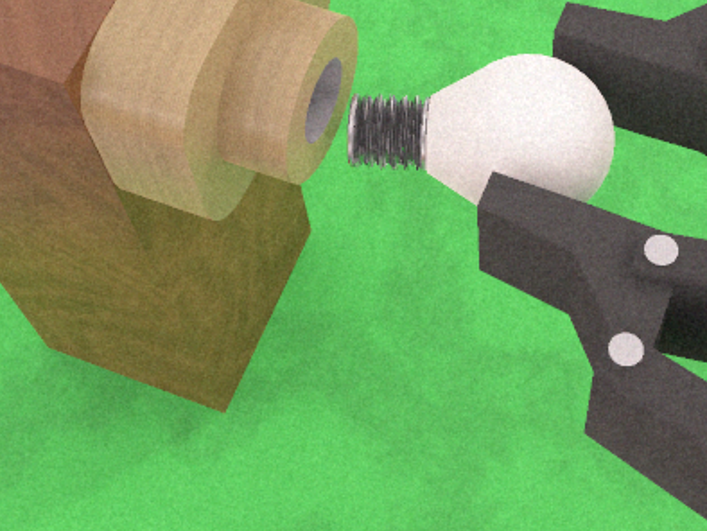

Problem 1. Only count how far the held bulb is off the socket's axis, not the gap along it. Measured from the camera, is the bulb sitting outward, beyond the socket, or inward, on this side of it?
Outward
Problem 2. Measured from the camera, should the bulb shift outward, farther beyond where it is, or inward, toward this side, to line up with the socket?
Inward
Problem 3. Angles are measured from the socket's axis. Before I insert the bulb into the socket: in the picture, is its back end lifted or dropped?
Lifted
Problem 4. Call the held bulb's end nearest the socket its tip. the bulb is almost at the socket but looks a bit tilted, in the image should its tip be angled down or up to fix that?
its tip should be angled up.
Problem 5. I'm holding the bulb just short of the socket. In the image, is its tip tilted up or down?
Down
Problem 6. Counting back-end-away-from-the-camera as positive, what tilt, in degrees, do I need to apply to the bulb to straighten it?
-7 degrees
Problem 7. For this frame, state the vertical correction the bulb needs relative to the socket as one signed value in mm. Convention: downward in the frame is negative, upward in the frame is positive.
+2.9 mm
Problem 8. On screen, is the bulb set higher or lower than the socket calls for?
lower
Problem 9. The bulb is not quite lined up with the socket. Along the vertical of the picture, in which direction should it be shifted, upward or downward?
Upward
